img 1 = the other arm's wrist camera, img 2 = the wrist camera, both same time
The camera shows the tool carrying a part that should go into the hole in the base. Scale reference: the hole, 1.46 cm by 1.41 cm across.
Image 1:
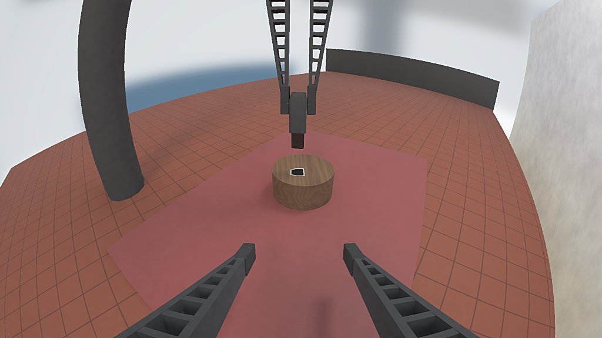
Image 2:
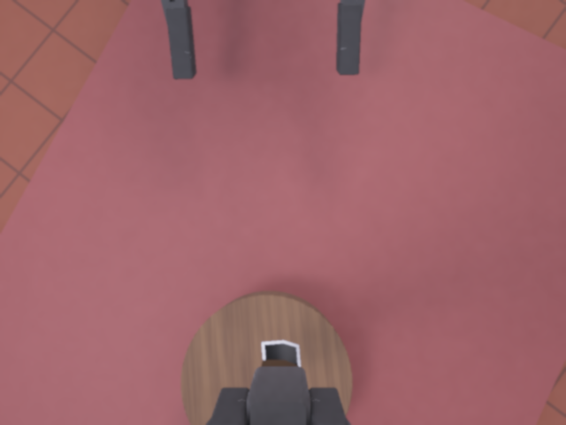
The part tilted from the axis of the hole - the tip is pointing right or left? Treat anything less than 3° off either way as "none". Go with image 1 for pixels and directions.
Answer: none

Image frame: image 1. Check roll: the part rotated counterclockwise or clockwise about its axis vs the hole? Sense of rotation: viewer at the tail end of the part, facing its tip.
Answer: Clockwise

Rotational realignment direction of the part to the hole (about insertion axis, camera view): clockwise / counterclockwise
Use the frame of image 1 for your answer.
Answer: counterclockwise

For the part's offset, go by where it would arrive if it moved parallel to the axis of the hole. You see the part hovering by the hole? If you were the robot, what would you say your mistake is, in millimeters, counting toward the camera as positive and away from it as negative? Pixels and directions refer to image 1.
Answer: -1 mm

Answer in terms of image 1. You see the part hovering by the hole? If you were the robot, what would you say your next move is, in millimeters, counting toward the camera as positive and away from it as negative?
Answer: +1 mm
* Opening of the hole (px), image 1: (297,172)
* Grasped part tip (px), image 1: (297,146)
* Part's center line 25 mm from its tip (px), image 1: (297,124)
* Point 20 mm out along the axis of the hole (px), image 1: (297,156)
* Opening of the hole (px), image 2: (281,360)
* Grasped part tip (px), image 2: (280,378)
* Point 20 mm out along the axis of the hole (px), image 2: (281,369)
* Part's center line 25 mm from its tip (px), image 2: (279,395)
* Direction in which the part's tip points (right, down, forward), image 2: [0.01, 0.10, 1.00]
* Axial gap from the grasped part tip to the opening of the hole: 33 mm
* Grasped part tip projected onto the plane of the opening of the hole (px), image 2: (281,361)
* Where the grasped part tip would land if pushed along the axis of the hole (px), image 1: (297,171)
